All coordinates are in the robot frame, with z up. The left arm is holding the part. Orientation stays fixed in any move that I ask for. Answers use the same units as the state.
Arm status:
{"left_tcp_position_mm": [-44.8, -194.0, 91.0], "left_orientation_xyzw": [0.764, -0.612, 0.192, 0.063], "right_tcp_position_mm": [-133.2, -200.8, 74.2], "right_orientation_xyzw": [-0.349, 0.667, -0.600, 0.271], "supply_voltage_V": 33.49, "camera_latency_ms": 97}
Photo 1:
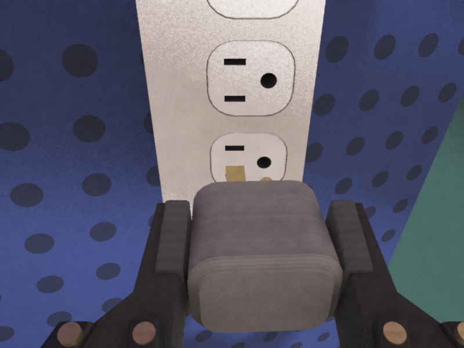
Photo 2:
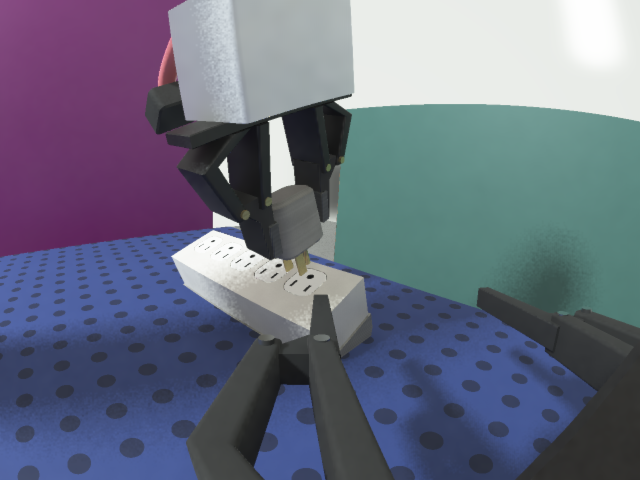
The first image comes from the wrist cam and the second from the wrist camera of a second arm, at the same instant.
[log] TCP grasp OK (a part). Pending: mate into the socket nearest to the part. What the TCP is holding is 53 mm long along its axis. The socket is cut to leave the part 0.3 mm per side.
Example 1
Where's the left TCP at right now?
[-44.8, -194.0, 91.0]
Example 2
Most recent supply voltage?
33.49 V
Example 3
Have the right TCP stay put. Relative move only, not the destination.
[0.0, 0.0, 0.0]
